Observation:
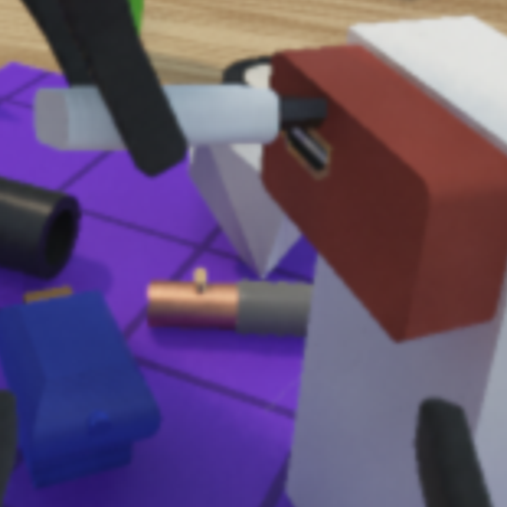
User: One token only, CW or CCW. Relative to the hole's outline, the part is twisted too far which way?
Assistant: CCW
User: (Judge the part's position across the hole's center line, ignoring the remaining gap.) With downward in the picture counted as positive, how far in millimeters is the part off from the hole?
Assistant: -5 mm
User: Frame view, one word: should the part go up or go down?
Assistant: down
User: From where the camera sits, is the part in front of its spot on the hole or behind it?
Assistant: in front
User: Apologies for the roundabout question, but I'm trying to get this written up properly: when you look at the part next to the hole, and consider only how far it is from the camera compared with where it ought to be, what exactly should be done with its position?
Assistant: Move it farther from the camera
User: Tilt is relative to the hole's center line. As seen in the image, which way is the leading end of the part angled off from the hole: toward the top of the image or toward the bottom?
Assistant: bottom
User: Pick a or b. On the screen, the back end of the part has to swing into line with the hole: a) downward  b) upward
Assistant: a
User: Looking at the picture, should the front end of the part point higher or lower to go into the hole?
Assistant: higher
